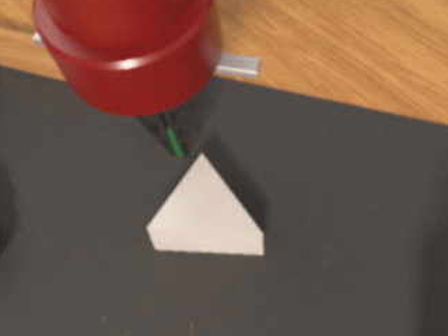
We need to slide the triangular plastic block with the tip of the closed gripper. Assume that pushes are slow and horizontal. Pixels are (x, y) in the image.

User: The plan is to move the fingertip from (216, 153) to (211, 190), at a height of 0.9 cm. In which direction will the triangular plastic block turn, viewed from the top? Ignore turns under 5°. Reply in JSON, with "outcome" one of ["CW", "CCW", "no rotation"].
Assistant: {"outcome": "CCW"}
